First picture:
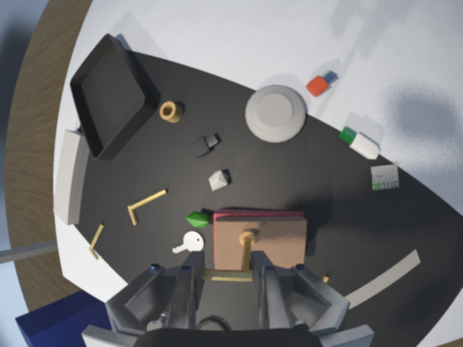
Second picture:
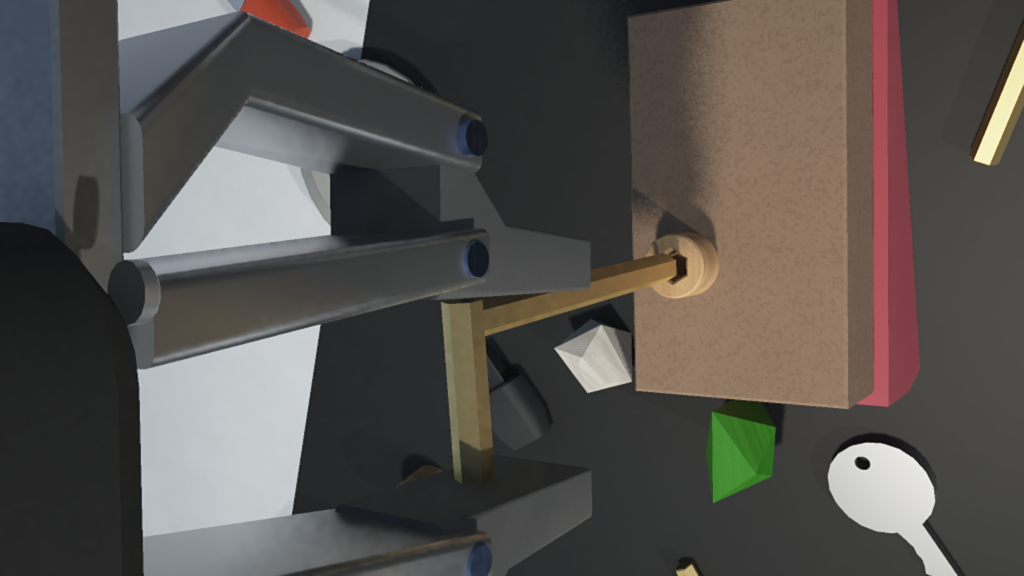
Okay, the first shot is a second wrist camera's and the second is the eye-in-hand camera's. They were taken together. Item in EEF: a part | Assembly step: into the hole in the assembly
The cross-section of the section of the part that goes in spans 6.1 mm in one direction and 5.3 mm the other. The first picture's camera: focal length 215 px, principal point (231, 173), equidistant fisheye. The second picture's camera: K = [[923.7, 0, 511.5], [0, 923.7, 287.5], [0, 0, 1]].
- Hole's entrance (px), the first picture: (247, 239)
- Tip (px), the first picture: (247, 239)
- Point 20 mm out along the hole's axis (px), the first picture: (249, 247)
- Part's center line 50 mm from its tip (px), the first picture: (246, 262)
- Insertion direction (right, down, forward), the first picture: [0.02, 0.01, 1.00]
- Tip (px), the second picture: (665, 267)
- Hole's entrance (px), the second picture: (672, 266)
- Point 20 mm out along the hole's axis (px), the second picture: (627, 271)
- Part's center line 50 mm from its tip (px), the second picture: (532, 303)
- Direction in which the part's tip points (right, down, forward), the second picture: [0.57, -0.13, 0.81]
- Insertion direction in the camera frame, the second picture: [0.57, -0.07, 0.82]
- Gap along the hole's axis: 1.9 mm
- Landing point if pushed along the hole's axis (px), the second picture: (669, 266)
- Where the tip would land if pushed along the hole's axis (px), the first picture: (247, 238)
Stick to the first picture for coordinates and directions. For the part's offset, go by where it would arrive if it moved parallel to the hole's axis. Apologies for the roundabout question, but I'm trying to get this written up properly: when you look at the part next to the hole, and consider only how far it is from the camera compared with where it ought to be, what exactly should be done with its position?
Move it farther from the camera
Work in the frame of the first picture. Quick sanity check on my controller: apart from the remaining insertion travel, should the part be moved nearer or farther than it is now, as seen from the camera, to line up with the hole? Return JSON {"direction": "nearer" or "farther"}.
{"direction": "farther"}
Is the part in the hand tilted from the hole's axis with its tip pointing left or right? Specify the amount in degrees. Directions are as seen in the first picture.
Right, 3°
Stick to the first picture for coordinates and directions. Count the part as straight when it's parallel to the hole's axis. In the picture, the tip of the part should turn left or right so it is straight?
left
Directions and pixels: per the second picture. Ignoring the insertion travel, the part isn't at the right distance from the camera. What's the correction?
Bring it closer to the camera.
